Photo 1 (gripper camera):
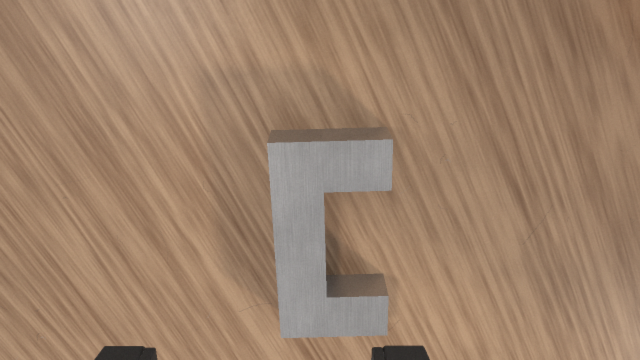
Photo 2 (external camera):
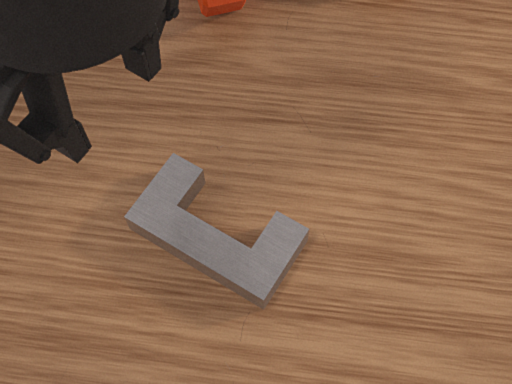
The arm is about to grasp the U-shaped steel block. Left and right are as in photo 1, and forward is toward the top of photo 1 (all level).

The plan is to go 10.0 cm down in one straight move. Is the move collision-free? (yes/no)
yes
